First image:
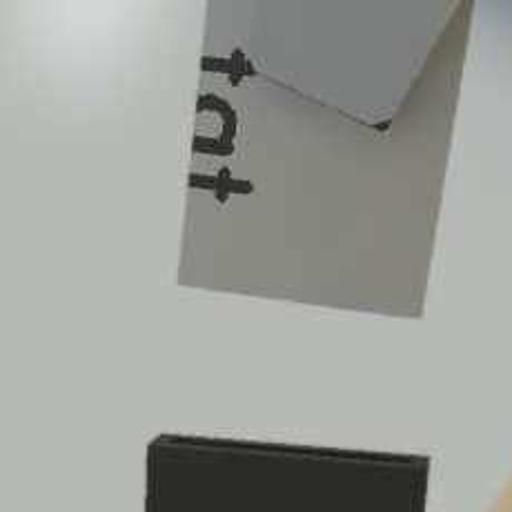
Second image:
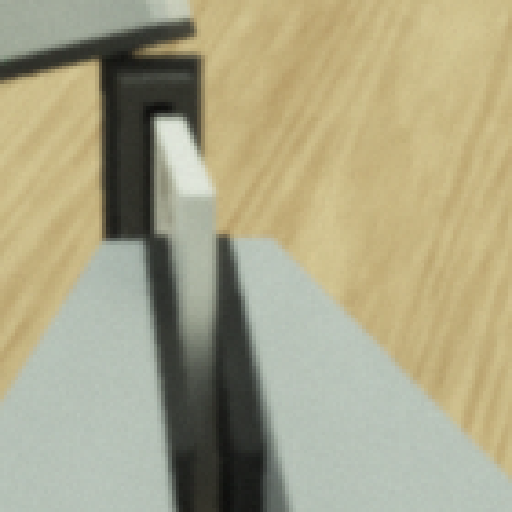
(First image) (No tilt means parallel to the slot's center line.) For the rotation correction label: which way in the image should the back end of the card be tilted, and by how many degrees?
Left, 4.3°
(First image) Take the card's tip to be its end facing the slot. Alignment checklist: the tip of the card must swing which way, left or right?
right
